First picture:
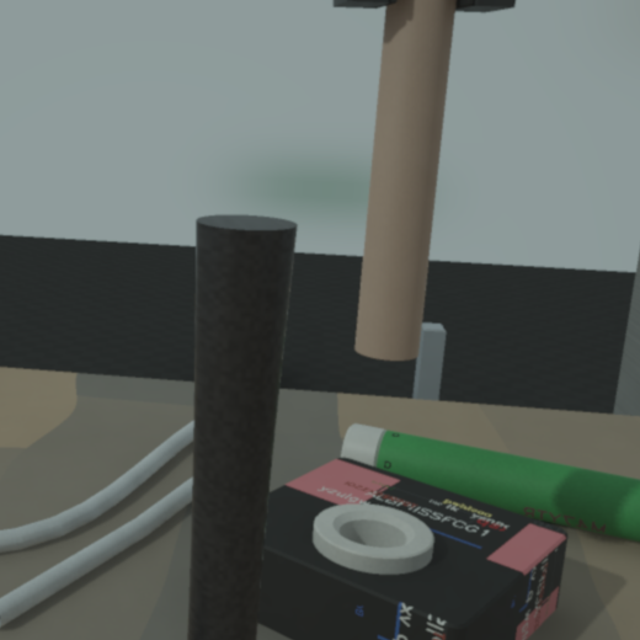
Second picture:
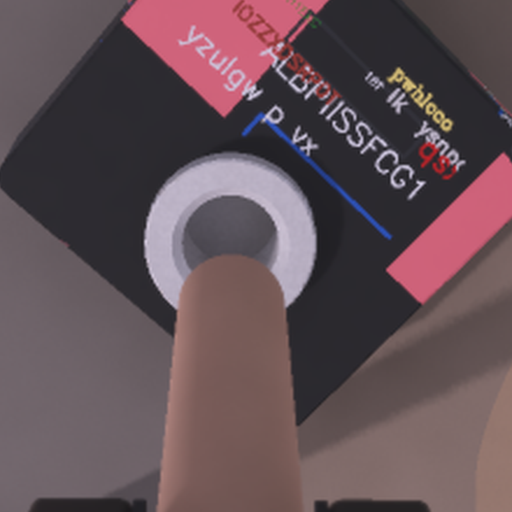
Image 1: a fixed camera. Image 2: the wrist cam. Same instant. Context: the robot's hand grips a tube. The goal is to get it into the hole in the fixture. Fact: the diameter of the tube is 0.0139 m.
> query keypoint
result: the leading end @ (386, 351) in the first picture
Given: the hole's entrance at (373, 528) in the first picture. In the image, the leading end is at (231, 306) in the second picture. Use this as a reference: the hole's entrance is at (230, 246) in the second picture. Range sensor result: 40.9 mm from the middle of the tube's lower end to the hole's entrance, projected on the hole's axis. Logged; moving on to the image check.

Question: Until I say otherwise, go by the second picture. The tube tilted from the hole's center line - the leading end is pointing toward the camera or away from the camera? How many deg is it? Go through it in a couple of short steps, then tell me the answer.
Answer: If it were straight, the tube would be seen about 19° from end-on
It's seen about 19° from end-on
Its tail end leans 19 - 19 = 0°
=> 0 deg
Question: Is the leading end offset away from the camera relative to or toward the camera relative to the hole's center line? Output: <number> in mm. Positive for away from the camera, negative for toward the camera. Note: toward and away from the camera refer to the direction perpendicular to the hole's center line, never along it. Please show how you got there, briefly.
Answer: The second picture: leading end at (231, 306), hole at (230, 246)
The first picture: leading end at (386, 351), hole at (373, 528)
Let g be the gap along the axis, d the offset away from the second picture's camera, and s the offset to the right in the second picture
s ≈ 0.2 mm
In the second picture it looks 7.5 mm out along the axis: 0.29 g + 0.96 d = 7.5
In the first picture it looks 38.8 mm out along the axis: 0.9 g - 0.42 d + 0.11 s = 38.8
Solving: g = 41.0 mm, d = -4.6 mm
=> -4.6
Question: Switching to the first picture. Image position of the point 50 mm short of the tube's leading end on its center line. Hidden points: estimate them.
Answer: (408, 123)
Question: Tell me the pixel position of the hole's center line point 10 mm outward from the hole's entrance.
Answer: (377, 488)
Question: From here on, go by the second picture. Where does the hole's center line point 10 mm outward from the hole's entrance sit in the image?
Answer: (230, 266)
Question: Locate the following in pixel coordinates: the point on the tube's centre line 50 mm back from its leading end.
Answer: (230, 475)
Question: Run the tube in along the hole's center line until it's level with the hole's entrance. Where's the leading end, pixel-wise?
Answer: (232, 217)
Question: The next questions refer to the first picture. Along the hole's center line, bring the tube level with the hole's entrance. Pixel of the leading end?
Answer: (370, 519)
